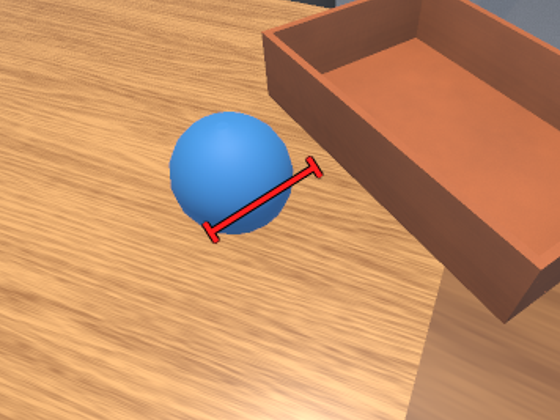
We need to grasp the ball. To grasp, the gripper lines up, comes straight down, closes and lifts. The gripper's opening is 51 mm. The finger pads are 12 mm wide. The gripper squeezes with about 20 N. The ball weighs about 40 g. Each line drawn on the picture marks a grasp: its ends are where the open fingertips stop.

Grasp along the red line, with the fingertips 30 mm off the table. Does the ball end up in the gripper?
No
